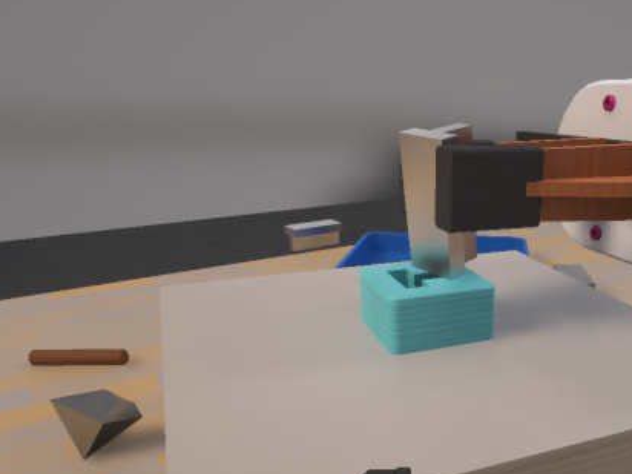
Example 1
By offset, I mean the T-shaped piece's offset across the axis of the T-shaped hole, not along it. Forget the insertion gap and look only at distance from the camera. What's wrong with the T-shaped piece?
Too far from the camera.
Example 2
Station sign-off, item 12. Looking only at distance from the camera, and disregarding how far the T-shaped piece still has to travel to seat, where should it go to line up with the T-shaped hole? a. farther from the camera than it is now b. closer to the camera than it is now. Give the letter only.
b
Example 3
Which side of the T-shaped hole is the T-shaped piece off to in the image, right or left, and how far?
Right, 7.4 mm
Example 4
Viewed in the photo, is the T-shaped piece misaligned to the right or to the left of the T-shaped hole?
Right
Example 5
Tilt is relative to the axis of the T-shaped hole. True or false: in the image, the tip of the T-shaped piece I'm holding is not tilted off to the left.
True
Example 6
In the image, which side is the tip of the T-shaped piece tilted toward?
Right
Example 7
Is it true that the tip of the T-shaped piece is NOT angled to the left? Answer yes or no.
yes
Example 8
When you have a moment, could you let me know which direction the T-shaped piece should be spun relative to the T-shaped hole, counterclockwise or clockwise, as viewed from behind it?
Clockwise
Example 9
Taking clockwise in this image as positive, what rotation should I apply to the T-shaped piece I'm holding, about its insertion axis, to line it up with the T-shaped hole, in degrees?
+20°
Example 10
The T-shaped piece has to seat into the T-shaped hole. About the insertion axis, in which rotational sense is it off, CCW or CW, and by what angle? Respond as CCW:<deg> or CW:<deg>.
CCW:20
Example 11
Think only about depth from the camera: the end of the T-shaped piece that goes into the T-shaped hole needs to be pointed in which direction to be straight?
Toward the camera
